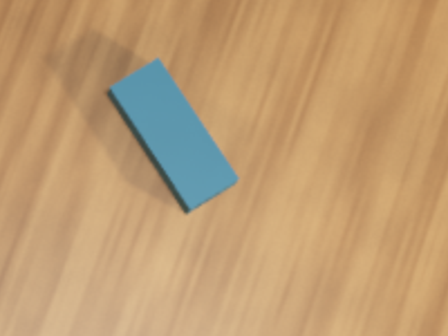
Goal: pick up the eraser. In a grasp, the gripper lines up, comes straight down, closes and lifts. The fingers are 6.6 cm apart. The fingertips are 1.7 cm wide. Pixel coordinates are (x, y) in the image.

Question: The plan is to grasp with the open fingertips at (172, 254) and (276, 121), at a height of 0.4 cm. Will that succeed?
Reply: Yes.
